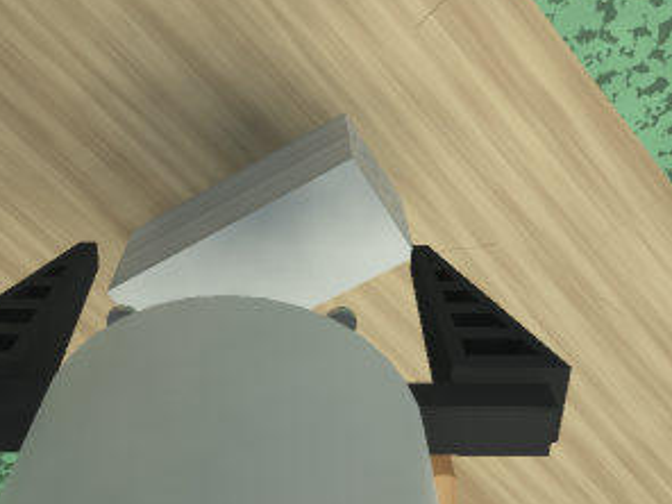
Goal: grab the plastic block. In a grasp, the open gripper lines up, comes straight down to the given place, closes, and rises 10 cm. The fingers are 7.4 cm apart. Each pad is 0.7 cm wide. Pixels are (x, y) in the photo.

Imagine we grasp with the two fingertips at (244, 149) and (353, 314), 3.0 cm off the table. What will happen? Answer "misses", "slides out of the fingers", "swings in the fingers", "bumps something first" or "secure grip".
secure grip
